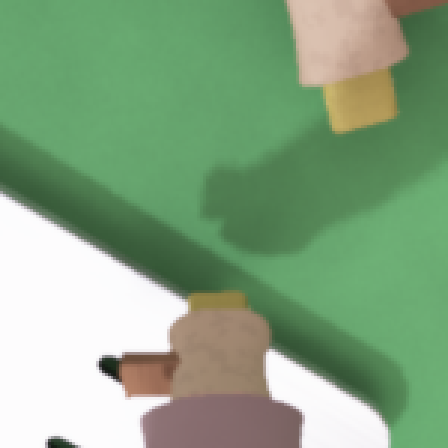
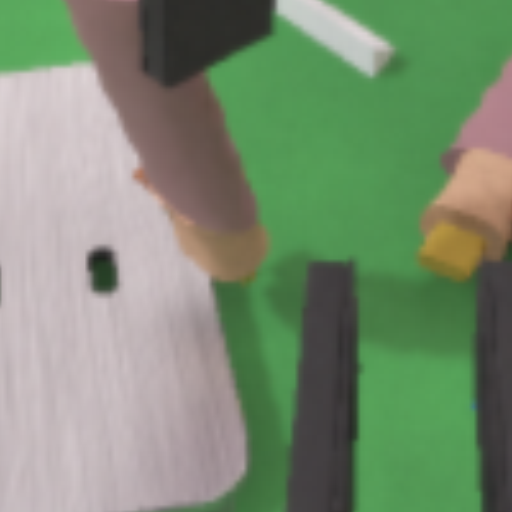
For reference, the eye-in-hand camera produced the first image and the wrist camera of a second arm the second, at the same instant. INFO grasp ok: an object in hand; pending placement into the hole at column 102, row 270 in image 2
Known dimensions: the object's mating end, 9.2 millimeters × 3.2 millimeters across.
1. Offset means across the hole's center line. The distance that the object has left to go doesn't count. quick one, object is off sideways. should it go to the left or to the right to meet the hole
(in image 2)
to the left

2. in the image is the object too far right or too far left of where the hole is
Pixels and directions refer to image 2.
too far right

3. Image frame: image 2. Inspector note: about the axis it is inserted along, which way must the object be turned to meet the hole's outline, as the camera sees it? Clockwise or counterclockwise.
clockwise

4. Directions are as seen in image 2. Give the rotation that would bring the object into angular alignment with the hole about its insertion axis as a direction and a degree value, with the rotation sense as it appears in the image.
clockwise 32 deg

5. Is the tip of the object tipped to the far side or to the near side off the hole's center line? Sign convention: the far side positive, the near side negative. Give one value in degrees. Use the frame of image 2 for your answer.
13

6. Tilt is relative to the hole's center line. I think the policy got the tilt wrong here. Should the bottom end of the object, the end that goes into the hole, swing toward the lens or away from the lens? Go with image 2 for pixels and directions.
toward

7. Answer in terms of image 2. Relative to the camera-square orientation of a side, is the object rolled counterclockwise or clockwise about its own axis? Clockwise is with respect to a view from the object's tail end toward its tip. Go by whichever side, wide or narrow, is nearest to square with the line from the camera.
Counterclockwise

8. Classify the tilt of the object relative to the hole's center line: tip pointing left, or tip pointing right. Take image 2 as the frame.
Right

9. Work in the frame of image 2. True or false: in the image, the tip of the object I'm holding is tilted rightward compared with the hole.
True
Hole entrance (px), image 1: (126, 374)
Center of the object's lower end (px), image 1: (217, 299)
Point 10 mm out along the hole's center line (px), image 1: (117, 408)
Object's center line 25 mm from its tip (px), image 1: (222, 428)
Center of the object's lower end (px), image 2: (234, 264)
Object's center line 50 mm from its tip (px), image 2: (144, 60)
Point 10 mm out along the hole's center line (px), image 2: (93, 224)
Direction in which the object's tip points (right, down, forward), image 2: [0.09, 0.63, 0.77]
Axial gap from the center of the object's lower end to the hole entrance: 1.9 mm
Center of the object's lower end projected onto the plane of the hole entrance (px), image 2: (234, 273)
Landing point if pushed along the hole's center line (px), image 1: (217, 294)

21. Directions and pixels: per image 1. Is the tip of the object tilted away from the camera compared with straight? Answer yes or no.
no

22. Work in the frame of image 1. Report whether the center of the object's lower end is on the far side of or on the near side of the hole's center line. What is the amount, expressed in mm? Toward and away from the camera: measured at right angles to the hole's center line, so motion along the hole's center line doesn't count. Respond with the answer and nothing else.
Near side, 17.1 mm

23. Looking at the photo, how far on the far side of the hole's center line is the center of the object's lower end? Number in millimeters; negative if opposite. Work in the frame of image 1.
-17.1
